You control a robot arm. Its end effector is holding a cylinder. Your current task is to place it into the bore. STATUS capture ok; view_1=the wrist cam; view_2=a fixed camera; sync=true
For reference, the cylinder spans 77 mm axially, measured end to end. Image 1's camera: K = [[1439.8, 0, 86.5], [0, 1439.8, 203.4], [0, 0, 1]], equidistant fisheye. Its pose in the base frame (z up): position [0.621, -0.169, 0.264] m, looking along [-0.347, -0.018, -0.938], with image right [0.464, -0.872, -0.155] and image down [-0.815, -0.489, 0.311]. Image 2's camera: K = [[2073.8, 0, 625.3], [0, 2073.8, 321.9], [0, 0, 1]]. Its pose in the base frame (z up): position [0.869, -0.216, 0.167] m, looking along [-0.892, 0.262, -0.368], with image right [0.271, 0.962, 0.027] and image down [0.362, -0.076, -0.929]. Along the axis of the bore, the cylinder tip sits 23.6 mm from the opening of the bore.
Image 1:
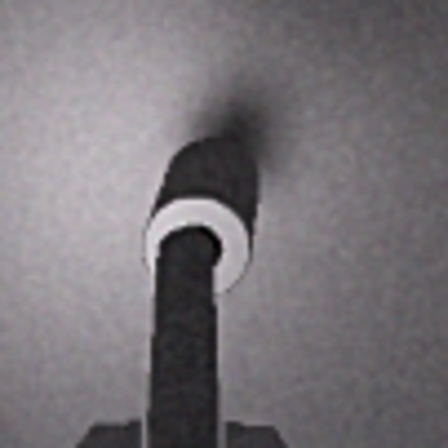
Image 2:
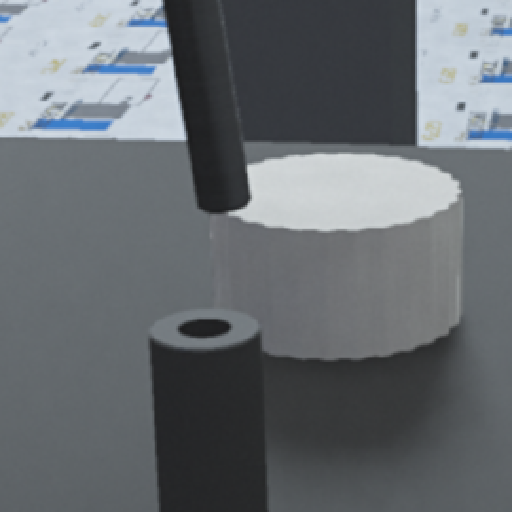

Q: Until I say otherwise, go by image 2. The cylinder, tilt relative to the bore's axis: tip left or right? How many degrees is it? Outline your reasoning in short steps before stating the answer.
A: Tip at x=225, y=206
30 mm back along its center line: x=194, y=24
If it were straight, that would be at x=217, y=23
The difference has a component of 22.3 px left
At about 6.56 px/mm, that's 22.3 / 6.56 = 3.4 mm
Its tail end leans asin(3.4 / 30) = 7° that way, so its tip points right
Answer: right, 7°

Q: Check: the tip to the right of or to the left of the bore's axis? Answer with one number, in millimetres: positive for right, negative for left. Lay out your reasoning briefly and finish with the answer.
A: Tip at x=225, y=206, bore at x=205, y=328
Gap along the axis ≈ 23.6 mm
Pushed straight in, it lands at x=231, y=342
Its miss has a component of 26.1 px right
Scale that way ≈ 6.13 px/mm
Offset = 26.1 / 6.13 = 4.3 mm
Answer: 4.3

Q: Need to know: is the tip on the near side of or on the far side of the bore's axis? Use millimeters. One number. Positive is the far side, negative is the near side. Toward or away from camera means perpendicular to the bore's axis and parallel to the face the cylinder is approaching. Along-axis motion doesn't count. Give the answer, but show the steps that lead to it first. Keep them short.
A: Image 2: tip at x=225, y=206, bore at x=205, y=328
Image 1: tip at x=185, y=251, bore at x=196, y=248
Let g be the gap along the axis, d the offset away from image 2's camera, and s the offset to the right in image 2
s ≈ 4.3 mm
In image 2 it looks 19.3 mm out along the axis: 0.93 g + 0.37 d = 19.3
In image 1 it looks 0.7 mm out along the axis: 0.35 g + 0.88 d - 0.33 s = 0.7
Solving: g = 23.5 mm, d = -6.9 mm
Answer: -6.9
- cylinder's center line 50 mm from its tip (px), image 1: x=183, y=422
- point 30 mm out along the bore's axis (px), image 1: x=179, y=317
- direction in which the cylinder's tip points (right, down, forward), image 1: [0.07, -0.38, 0.92]
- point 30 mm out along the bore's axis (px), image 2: x=196, y=156
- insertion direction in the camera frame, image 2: [-0.03, 0.93, 0.37]
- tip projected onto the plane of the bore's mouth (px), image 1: x=198, y=202

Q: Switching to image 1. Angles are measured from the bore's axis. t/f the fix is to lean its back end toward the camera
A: true

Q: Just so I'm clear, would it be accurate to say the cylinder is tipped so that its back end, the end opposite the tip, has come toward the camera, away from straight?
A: No
